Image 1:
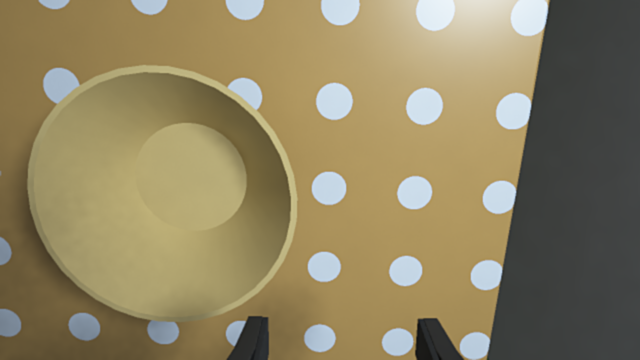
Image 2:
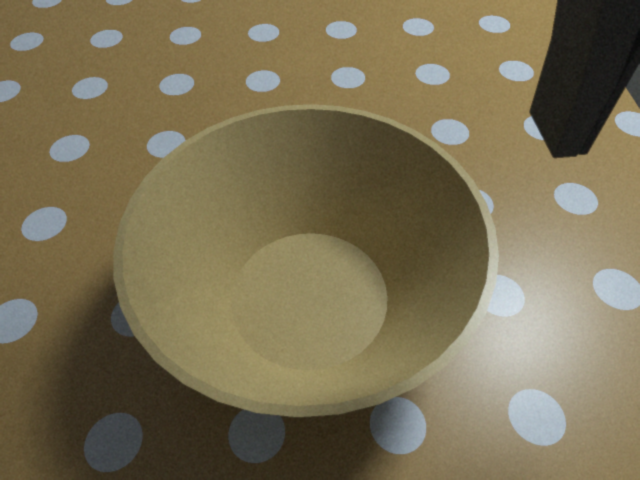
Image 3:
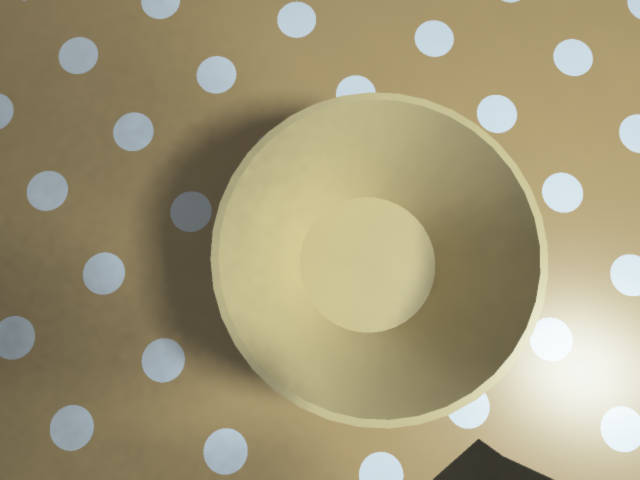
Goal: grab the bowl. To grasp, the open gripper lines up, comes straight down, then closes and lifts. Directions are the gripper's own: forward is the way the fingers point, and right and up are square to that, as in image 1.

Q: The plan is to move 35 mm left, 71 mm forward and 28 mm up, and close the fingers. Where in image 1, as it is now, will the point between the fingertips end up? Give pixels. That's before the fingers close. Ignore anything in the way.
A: (274, 215)

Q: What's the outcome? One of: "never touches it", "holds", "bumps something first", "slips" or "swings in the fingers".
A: never touches it
